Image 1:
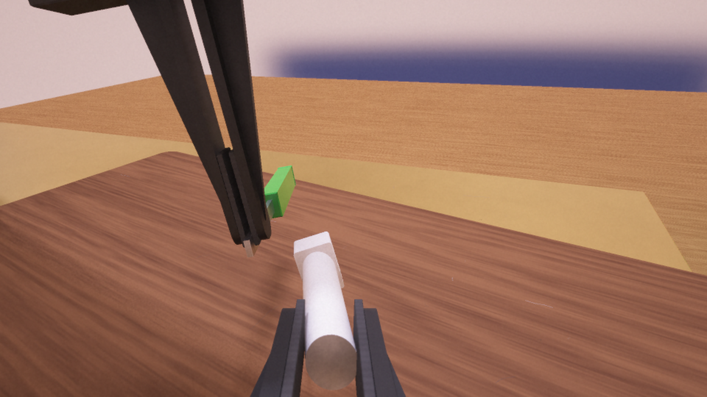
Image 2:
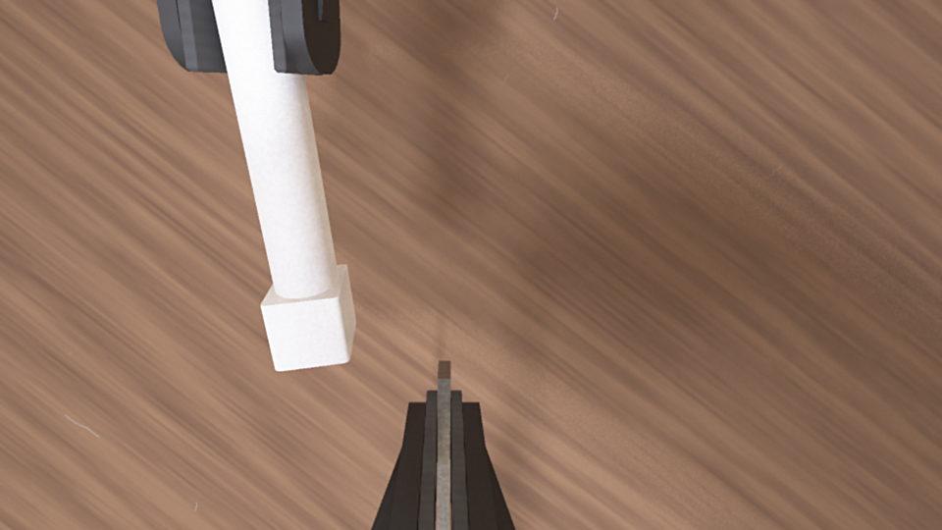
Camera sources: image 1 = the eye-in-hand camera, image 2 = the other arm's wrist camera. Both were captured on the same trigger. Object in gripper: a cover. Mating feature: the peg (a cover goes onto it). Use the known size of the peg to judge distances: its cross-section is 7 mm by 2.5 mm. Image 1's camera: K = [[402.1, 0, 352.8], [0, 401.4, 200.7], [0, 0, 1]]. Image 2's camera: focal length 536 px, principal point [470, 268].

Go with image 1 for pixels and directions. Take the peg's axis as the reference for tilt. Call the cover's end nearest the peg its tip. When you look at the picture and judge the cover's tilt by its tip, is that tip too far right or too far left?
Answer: The tip is too far left.
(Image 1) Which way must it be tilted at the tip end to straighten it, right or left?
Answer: right
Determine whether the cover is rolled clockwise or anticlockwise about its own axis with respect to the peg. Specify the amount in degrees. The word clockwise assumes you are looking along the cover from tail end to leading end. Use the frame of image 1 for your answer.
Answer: anticlockwise, 6°
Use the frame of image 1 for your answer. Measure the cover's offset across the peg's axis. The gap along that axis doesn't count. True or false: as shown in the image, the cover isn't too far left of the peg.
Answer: True
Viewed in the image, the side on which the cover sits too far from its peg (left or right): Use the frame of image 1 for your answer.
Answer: Right
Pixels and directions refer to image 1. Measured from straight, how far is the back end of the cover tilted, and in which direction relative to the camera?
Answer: 4°, toward the camera
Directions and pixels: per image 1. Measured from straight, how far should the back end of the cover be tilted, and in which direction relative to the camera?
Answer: 4°, away from the camera
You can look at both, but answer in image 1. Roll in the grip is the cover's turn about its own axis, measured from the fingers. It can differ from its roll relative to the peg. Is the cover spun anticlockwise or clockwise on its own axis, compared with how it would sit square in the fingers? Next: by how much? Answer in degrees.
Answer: anticlockwise, 17°
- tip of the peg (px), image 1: [248, 248]
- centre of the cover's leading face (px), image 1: [317, 257]
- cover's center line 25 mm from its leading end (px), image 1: [321, 284]
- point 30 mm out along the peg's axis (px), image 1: [229, 284]
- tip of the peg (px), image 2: [444, 369]
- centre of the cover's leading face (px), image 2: [319, 344]
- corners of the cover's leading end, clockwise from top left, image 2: [292, 328], [356, 321], [350, 363], [274, 372]
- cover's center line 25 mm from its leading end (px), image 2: [296, 227]
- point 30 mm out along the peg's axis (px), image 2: [445, 216]
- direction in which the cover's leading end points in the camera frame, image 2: [0.07, 0.93, 0.35]
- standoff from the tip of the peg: 0.1 cm
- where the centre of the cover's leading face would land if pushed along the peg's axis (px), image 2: [319, 349]
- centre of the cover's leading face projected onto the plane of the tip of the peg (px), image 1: [317, 256]
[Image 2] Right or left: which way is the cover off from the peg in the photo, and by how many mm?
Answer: Left, 24 mm
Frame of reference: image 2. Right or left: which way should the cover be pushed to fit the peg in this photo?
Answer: It should be pushed to the right.
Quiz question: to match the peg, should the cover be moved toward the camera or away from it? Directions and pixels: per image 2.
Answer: Toward it
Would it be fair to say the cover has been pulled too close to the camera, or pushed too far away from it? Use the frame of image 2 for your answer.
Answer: pushed
